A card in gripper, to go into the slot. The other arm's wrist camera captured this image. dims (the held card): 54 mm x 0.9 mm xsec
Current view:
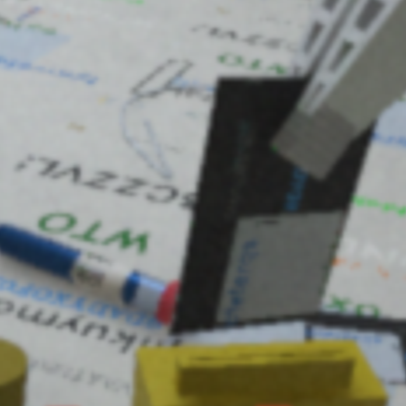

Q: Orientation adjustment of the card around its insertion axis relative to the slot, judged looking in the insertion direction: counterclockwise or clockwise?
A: clockwise
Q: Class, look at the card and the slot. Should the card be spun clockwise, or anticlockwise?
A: clockwise
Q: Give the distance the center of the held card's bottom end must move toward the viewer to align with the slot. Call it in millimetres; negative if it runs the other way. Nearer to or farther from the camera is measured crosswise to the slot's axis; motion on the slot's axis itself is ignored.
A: -2.6
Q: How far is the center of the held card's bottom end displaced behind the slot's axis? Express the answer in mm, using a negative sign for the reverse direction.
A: -2.6
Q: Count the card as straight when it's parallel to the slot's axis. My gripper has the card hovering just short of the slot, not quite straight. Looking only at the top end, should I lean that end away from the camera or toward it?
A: Away from the camera.
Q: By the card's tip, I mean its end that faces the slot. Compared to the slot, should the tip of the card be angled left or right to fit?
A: Right.
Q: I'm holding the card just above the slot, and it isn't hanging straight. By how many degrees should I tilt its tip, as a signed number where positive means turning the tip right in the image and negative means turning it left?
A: 5°
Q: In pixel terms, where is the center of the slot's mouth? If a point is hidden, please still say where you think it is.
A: x=267, y=356
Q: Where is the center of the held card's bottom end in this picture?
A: x=244, y=327
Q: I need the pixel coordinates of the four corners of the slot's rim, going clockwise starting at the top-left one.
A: x=190, y=358, x=340, y=351, x=341, y=354, x=191, y=360
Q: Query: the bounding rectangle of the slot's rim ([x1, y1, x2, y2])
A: [190, 351, 341, 360]
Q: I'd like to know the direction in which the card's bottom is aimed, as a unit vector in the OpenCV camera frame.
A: [-0.15, 0.74, 0.66]
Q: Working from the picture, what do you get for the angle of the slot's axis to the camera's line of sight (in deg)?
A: 57 degrees
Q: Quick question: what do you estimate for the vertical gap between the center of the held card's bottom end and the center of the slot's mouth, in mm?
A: 11.3 mm
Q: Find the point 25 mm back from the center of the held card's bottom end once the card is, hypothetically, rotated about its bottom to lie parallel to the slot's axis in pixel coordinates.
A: x=254, y=260
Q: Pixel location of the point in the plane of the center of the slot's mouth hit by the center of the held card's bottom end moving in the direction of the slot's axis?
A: x=240, y=356
